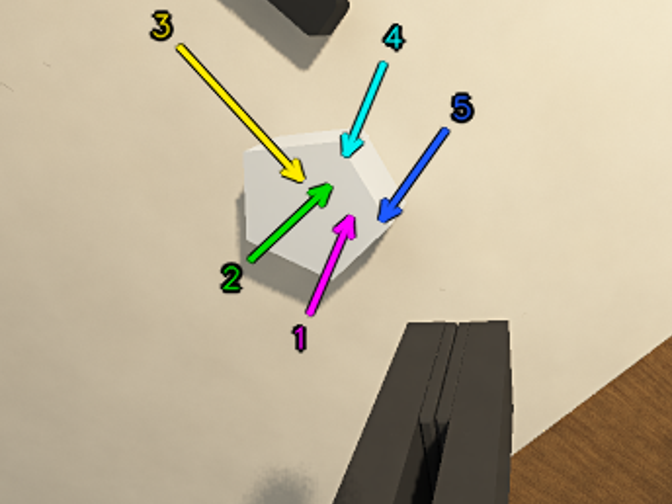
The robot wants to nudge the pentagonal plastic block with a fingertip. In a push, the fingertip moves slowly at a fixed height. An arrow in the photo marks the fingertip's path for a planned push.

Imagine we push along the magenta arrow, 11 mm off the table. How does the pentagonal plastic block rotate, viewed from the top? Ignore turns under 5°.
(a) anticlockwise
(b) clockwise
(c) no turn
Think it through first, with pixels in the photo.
The push goes from (310, 312) to (350, 218).
In the photo, it goes mostly up.
The center of mass is at (324, 199). Projected to the push's height, it's at (328, 195).
The push's line passes right of the center of mass.
Pushing up, right of the center of mass, turns it counterclockwise.
Answer: a
